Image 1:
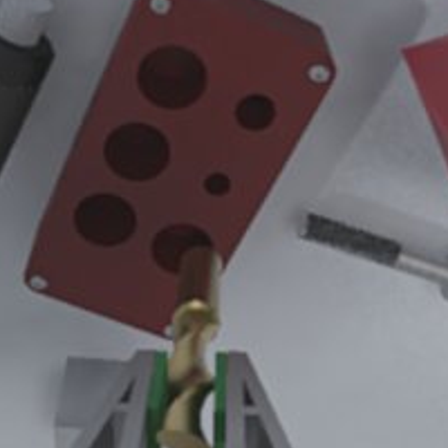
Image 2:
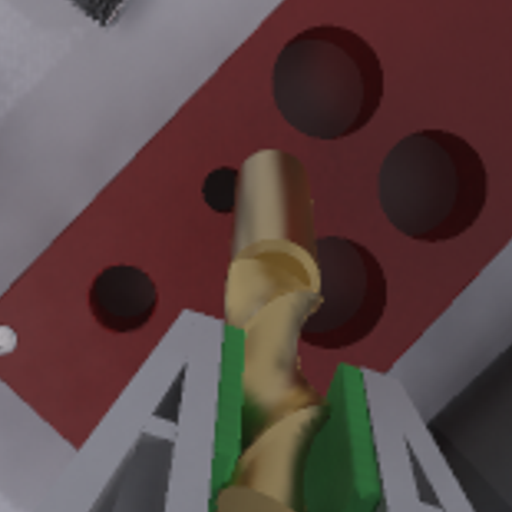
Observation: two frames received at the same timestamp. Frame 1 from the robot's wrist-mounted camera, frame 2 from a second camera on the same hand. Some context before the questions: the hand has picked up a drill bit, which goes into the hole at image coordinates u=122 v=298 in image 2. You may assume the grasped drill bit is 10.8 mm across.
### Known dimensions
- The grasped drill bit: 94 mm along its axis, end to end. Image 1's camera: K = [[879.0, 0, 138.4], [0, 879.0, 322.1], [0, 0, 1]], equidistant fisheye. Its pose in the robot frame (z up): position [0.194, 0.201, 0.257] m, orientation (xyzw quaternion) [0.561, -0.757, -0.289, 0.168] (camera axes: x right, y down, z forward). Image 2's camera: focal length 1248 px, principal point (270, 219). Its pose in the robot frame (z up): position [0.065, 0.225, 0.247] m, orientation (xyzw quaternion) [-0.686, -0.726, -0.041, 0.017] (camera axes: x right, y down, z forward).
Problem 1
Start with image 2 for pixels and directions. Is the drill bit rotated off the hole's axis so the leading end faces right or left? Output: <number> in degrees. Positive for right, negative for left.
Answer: 4
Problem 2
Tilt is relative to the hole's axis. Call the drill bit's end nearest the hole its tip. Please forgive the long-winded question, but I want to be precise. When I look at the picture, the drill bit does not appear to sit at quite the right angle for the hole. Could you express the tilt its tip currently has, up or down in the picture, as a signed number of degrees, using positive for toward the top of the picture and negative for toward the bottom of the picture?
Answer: +15°
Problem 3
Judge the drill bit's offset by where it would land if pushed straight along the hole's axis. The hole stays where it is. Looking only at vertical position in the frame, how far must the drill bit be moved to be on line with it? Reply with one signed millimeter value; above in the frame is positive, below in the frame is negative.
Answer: -20.3 mm
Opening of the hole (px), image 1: (256, 113)
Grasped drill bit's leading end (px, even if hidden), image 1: (201, 264)
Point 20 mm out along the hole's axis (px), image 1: (259, 145)
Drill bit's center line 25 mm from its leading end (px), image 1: (198, 297)
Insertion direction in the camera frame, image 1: [0.07, -0.63, 0.78]
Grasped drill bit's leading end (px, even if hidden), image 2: (272, 183)
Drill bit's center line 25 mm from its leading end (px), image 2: (272, 237)
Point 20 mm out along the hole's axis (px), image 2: (117, 311)
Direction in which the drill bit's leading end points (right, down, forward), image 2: [0.00, -0.30, 0.95]
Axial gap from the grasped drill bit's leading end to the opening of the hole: 37.3 mm
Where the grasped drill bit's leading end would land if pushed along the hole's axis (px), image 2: (255, 181)
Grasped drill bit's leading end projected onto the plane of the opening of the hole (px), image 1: (202, 193)
